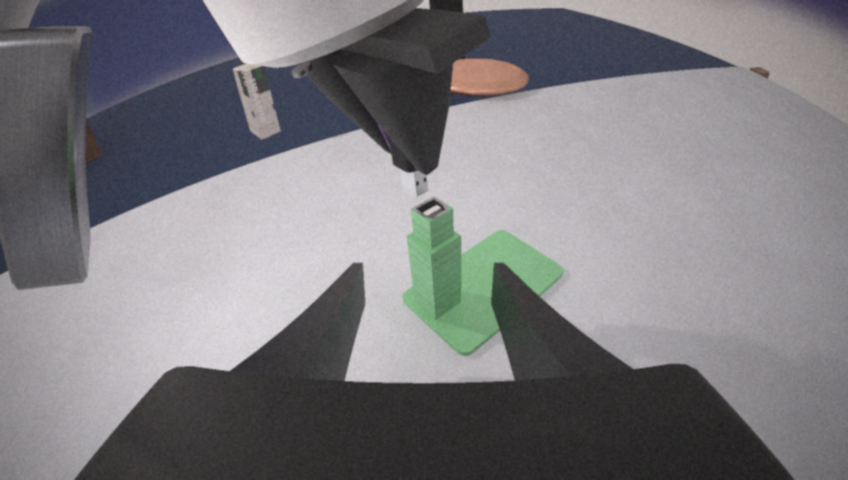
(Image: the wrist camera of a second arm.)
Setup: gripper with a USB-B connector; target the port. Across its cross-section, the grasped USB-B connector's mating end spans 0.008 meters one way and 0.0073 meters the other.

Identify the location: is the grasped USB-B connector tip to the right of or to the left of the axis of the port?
Left
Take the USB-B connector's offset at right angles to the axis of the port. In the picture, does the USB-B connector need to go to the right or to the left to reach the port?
It needs to go to the right.
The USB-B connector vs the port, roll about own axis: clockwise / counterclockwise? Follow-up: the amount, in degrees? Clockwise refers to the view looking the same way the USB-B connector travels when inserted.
Clockwise, 1°
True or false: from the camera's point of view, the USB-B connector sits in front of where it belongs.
False
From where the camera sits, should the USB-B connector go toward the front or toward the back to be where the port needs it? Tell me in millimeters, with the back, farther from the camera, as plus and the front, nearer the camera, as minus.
-11 mm
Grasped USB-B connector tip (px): (416, 191)
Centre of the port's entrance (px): (431, 208)
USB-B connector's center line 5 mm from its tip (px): (415, 179)
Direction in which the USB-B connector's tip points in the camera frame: [0.10, 0.77, 0.63]
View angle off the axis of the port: 53°
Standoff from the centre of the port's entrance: 0 mm
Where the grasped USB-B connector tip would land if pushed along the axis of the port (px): (416, 191)
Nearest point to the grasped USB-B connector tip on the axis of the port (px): (431, 207)
